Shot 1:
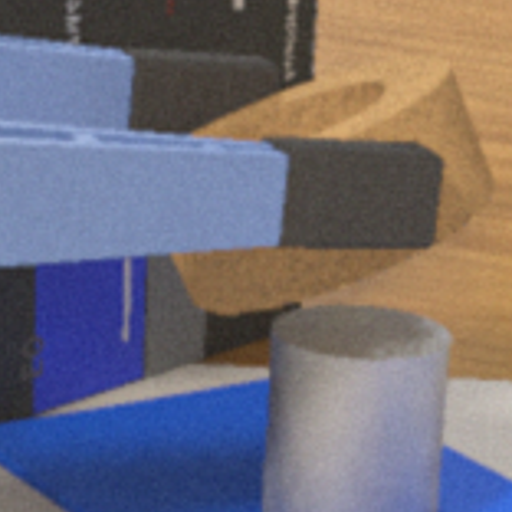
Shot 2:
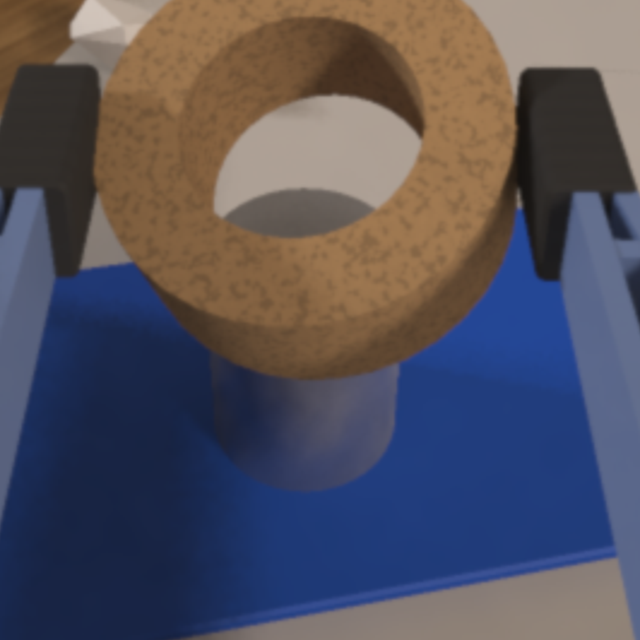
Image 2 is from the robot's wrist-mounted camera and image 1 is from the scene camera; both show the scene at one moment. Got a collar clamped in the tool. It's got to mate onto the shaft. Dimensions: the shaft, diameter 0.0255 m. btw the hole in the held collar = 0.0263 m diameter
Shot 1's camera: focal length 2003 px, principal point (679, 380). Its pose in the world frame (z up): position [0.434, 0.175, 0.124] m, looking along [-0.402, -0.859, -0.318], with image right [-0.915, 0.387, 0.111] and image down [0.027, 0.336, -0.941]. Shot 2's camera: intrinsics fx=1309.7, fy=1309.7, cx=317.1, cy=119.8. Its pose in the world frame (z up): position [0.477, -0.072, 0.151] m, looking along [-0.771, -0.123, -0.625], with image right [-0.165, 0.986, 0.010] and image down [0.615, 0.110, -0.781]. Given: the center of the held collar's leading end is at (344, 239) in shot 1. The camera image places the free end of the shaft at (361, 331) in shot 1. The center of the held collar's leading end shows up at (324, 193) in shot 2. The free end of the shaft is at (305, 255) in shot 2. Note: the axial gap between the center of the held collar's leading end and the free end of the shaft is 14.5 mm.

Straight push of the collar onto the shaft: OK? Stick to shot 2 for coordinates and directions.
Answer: Not yet. Swing the collar's tail end 9° to the right and 23° further from the camera, pivoting on its leading end. Move the collar 2.2 mm to the left and 4.5 mm further from the camera. Then push it straight on.
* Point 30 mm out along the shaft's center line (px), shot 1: (375, 126)
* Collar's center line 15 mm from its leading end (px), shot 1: (303, 140)
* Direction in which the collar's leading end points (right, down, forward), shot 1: [0.31, 0.87, 0.38]
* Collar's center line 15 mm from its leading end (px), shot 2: (304, 135)
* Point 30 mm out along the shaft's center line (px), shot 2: (306, 63)
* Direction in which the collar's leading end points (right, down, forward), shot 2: [0.15, 0.47, 0.87]
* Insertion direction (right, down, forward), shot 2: [-0.01, 0.78, 0.62]
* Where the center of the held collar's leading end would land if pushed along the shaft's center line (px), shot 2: (322, 281)
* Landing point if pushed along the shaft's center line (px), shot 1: (338, 338)
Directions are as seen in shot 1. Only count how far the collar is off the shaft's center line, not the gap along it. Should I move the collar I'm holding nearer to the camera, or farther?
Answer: I should move it farther.
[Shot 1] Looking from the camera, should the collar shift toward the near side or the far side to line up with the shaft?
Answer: Far side
